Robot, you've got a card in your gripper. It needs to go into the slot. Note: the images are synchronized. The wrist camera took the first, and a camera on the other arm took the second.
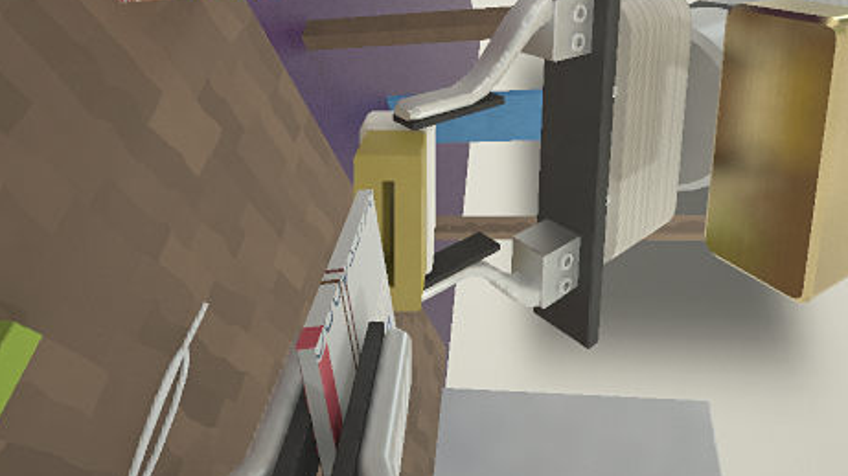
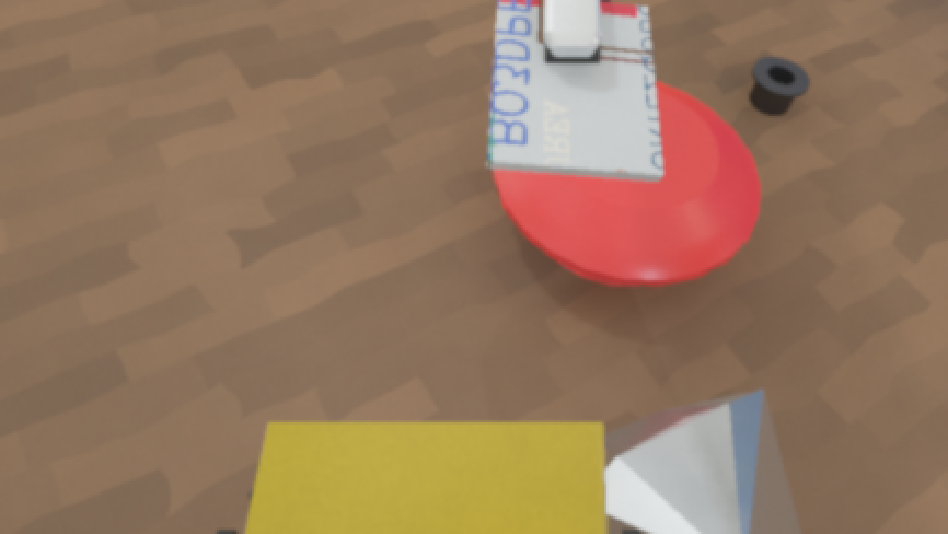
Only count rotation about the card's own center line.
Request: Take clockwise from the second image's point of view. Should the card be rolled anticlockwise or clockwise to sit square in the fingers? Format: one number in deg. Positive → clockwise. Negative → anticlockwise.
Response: -9
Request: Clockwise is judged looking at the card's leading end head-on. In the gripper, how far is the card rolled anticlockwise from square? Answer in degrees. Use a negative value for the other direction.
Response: -9
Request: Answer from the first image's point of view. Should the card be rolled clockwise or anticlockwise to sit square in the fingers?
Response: clockwise
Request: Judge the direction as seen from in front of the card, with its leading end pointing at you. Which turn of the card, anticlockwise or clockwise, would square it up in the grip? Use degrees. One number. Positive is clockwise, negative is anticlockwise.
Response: -9
